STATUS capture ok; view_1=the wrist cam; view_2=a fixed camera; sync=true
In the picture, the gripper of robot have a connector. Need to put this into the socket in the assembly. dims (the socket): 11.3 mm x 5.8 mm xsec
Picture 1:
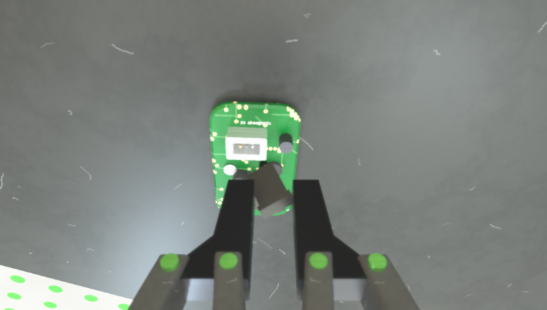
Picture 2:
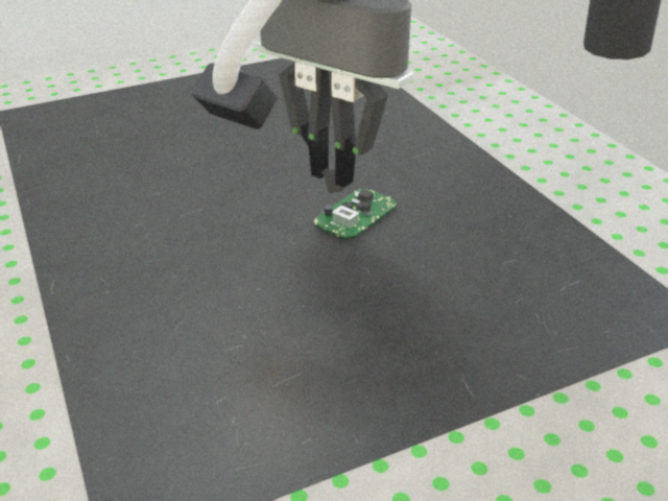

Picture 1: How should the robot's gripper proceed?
Tilt the connector's tail end 21.3° to the left and 3.3° nearer to the camera, pivoting on its tip. Twist it 23.5° clockwise, as seen from its tail end. Move the connector 6.1 mm to the left and 2.7 mm further from the camera. Then guide it straight in.

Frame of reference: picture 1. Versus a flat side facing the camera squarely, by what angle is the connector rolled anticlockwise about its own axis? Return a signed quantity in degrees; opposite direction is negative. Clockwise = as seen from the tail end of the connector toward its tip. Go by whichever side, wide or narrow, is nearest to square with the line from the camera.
3.3

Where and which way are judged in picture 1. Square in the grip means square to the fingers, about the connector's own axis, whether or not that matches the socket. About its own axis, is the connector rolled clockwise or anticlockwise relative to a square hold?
Anticlockwise

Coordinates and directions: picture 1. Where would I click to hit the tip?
(260, 172)

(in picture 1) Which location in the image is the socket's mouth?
(246, 149)

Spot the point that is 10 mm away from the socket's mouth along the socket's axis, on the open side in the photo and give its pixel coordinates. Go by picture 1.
(244, 164)

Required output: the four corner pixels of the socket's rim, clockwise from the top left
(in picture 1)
(232, 142), (260, 143), (260, 155), (232, 154)

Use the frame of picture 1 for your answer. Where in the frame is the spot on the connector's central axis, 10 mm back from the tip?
(270, 191)

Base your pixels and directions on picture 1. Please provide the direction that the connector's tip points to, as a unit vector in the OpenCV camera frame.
[-0.36, -0.63, 0.69]

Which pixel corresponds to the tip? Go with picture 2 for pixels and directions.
(336, 191)

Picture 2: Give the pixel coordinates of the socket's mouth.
(345, 212)

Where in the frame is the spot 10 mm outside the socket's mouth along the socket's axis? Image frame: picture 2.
(345, 200)

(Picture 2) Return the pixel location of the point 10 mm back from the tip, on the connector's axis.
(333, 178)

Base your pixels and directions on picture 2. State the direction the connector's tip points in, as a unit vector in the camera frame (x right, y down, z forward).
[0.26, 0.92, 0.30]

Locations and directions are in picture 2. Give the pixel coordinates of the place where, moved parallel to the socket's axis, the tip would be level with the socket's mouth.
(337, 211)

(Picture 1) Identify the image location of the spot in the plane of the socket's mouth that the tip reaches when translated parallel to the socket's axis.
(261, 144)
